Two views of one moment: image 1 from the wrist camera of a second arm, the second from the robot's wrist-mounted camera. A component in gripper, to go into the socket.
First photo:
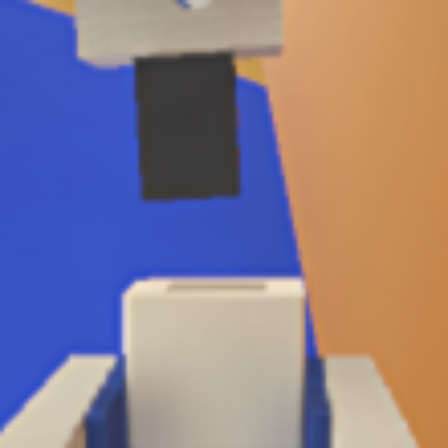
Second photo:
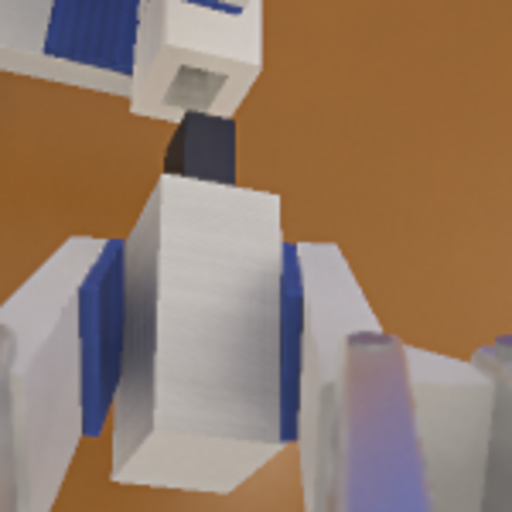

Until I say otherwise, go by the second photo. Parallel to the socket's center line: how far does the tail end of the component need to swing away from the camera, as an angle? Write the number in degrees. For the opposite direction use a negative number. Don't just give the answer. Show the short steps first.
If it were straight, the component would be seen about 56° from end-on
It's seen about 54° from end-on
Its tail end leans 56 - 54 = 2° towards the camera, so its tip points away from the camera
=> 2

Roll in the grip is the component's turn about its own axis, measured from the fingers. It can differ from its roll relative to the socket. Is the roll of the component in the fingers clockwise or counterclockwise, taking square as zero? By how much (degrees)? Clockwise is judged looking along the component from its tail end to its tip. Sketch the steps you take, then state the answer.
Across its tip, its midline runs from [176, 129] to [221, 138]
Square in the fingers, that would run from [175, 134] to [222, 133]
So it's rolled about 19° clockwise
=> clockwise, 19°

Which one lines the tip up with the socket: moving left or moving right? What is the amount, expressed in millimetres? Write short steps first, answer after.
Tip at [199, 133], socket at [193, 89]
Gap along the axis ≈ 11.1 mm
Pushed straight in, it lands at [201, 80]
Its miss has a component of 6.9 px right
Scale that way ≈ 5.74 px/mm
Offset = 6.9 / 5.74 = 1.2 mm
=> left, 1.2 mm

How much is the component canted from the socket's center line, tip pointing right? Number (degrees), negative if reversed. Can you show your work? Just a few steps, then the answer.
Tip at [199, 133]
50 mm back along its center line: [194, 414]
If it were straight, that would be at [189, 419]
The difference has a component of 5.4 px right
At about 6.84 px/mm, that's 5.4 / 6.84 = 0.8 mm
Its tail end leans asin(0.8 / 50) = 1° that way, so its tip points left
=> -1

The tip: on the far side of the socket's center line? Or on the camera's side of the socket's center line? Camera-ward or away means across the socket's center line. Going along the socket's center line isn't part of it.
camera's side
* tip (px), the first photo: [192, 198]
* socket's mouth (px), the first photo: [217, 287]
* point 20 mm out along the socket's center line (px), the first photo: [216, 126]
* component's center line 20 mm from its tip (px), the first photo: [184, 38]
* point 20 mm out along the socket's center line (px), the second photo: [189, 187]
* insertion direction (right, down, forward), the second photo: [0.02, -0.91, 0.41]
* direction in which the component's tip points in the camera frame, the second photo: [0.00, -0.89, 0.45]
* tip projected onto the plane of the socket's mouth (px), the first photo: [193, 286]

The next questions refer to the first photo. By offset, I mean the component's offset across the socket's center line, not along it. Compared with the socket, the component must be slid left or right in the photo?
Right
